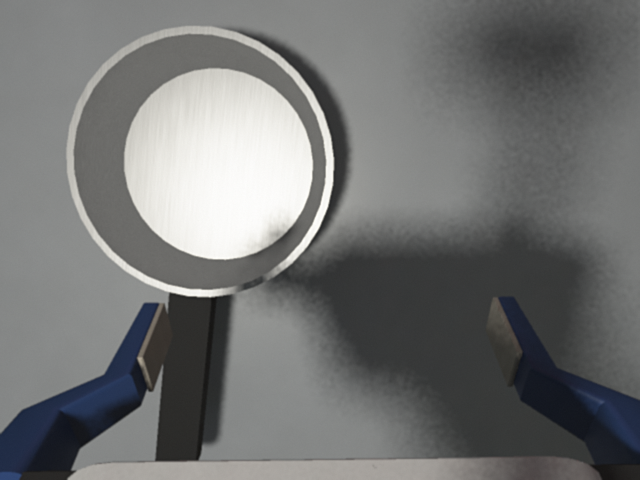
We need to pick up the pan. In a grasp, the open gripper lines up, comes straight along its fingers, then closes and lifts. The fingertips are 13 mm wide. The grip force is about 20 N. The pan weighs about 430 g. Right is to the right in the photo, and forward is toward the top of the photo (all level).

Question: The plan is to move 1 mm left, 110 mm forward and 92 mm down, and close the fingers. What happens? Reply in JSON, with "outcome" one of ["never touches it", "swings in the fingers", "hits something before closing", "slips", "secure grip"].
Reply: {"outcome": "never touches it"}
